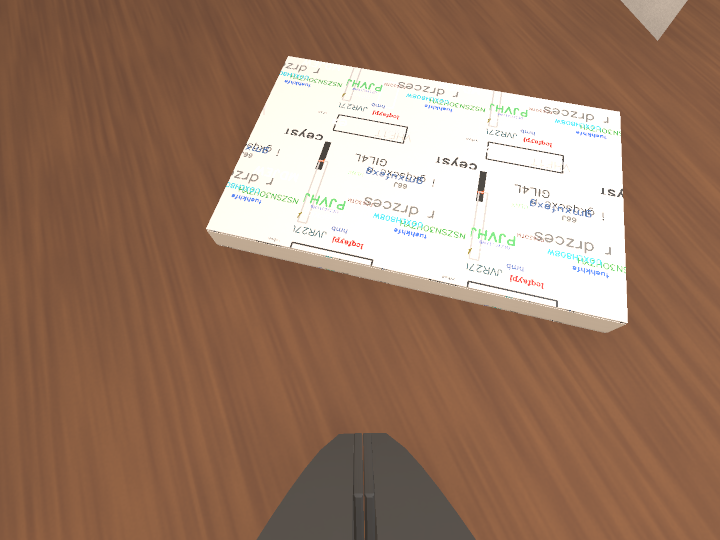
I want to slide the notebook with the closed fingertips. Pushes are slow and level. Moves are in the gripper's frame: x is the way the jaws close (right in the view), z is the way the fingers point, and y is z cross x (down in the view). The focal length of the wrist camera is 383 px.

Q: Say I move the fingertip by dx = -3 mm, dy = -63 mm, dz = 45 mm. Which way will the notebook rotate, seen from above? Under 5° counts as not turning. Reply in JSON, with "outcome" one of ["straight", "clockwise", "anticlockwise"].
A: {"outcome": "clockwise"}
